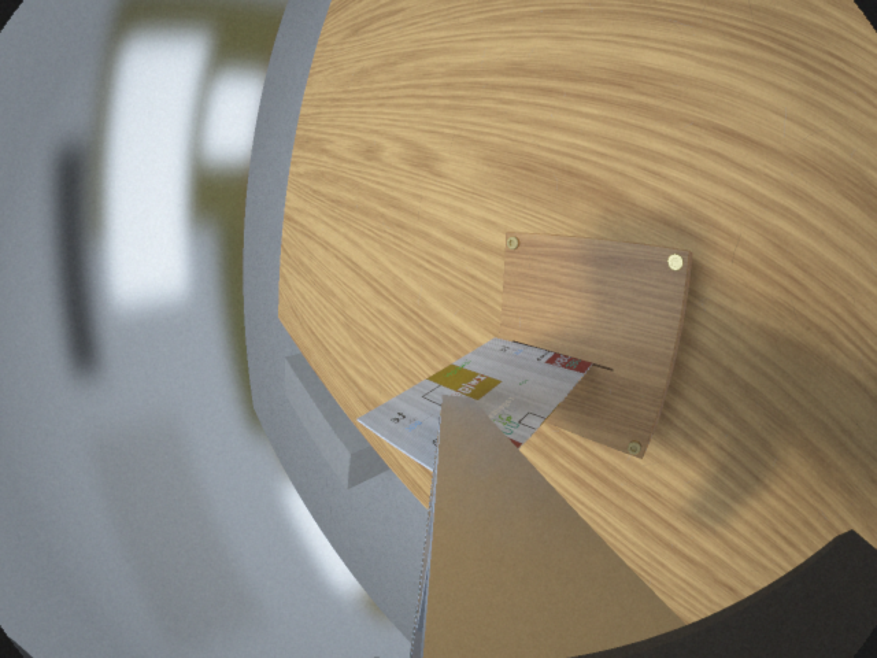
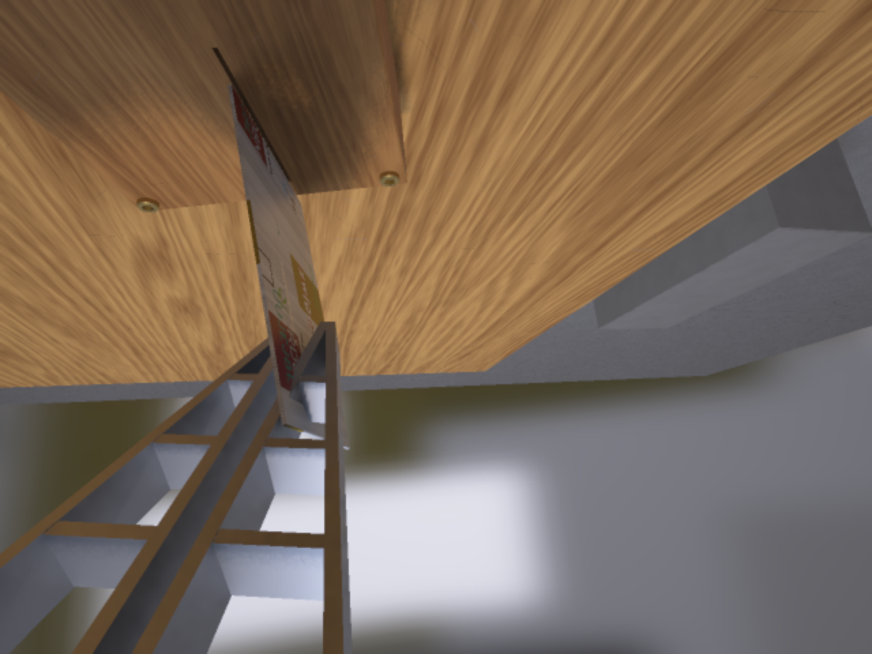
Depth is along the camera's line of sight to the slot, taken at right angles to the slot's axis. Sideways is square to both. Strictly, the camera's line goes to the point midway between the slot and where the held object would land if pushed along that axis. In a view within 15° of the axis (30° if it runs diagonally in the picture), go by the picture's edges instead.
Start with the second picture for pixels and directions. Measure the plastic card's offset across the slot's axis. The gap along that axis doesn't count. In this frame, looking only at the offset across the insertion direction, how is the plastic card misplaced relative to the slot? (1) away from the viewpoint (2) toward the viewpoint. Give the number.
1

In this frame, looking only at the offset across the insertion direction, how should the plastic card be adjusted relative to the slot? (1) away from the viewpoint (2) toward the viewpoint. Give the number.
2

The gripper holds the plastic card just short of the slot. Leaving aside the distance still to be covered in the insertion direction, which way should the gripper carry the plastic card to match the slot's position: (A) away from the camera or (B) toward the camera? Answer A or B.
B

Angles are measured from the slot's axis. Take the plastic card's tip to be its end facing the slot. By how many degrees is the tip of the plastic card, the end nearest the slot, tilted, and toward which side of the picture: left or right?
8° to the left

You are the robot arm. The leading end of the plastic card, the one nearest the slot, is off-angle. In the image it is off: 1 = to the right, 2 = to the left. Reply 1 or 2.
2

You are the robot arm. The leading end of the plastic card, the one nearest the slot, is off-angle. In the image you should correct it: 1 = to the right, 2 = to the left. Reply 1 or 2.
1

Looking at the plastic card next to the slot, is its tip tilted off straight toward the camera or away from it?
Its tip is tilted off away from the camera.

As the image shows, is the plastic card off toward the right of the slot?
Yes

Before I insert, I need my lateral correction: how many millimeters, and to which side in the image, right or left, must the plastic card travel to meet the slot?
3.0 mm, left

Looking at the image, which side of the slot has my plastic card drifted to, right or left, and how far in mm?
Right, 3.0 mm
